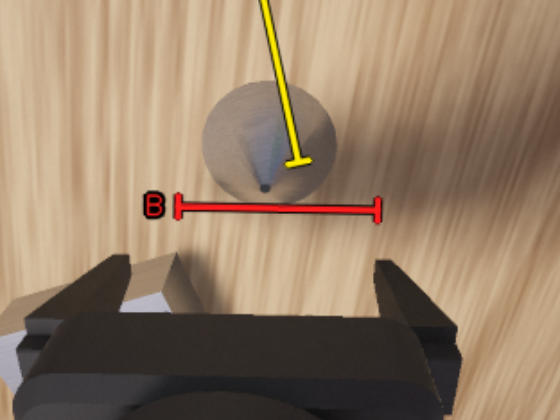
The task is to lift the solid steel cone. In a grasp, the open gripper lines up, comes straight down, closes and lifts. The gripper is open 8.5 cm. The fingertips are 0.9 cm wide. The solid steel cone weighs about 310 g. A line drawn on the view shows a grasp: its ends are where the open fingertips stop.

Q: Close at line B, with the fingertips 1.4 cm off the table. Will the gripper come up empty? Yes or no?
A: Yes
